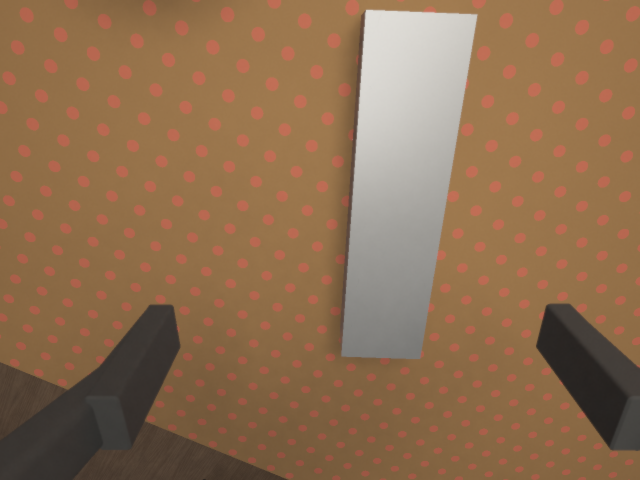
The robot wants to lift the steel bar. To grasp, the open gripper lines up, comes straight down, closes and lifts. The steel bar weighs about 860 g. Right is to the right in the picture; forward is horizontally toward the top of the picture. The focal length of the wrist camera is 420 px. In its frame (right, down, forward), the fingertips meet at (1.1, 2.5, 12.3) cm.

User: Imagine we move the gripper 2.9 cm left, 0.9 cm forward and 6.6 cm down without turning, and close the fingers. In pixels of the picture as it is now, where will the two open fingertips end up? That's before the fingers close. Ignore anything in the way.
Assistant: (157, 216) and (404, 215)

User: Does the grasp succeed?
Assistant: No.
